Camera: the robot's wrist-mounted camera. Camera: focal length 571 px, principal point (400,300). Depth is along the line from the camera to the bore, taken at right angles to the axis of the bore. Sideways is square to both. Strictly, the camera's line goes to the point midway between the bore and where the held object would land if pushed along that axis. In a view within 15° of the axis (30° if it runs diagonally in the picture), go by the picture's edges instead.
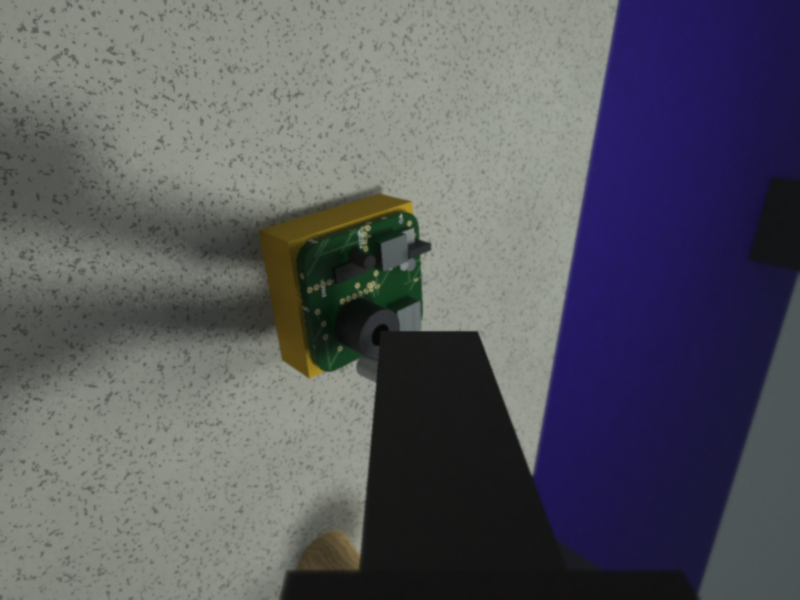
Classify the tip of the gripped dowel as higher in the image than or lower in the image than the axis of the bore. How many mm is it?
8.8 mm lower
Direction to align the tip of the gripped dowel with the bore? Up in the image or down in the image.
Up
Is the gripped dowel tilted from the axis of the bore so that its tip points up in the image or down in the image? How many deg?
4° down
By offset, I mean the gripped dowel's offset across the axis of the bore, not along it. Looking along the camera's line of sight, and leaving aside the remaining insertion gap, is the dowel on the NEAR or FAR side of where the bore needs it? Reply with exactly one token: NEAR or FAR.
NEAR
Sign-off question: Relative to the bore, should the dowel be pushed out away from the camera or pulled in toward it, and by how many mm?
Out away from the camera, 9.9 mm
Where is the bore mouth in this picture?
(380,335)
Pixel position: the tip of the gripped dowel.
(365,364)
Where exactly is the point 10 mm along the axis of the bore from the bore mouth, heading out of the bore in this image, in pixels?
(404,347)
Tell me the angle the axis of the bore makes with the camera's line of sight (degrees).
47
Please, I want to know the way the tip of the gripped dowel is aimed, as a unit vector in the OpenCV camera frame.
[-0.69, -0.22, 0.69]
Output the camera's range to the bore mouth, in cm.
15.9 cm
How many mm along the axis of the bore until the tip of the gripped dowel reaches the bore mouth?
9.7 mm
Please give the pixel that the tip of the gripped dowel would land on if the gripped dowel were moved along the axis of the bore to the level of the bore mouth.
(342,351)
